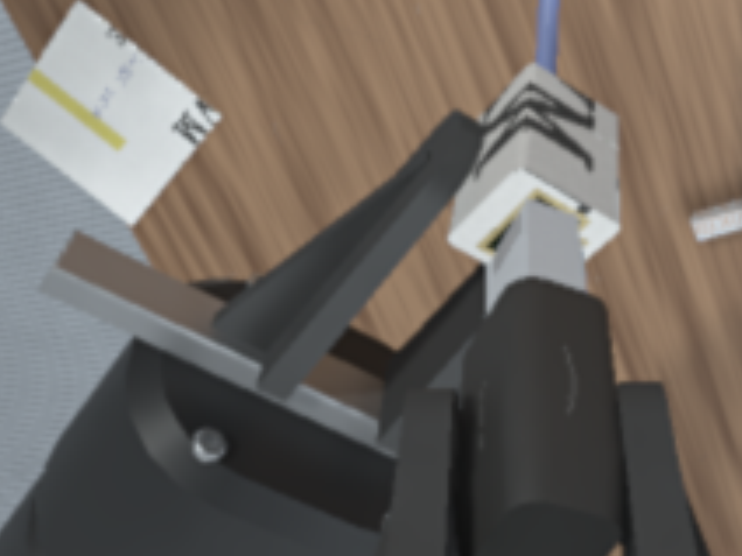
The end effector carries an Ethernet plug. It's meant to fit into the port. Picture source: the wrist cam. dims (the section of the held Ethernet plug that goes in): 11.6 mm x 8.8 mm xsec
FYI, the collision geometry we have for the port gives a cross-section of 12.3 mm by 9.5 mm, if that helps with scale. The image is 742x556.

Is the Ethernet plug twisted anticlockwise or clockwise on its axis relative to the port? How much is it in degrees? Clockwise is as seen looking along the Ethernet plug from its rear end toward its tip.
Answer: Anticlockwise, 12°
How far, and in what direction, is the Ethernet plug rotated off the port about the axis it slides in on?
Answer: 12 degrees counterclockwise
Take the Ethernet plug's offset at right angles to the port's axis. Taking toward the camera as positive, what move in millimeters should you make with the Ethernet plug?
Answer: -11.6 mm
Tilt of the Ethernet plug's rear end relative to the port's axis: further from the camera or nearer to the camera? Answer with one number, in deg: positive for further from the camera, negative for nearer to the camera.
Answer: -4
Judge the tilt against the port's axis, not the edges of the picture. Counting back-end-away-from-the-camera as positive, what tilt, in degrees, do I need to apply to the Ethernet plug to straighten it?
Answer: 4 degrees
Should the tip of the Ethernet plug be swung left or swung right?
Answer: It should be swung right.
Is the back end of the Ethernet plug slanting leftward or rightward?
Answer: It slants rightward.
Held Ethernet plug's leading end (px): [531, 240]
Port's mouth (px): [532, 234]
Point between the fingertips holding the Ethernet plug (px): [535, 401]
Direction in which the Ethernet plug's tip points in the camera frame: [-0.01, -0.53, 0.85]
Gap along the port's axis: 12.7 mm
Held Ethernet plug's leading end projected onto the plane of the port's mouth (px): [538, 170]
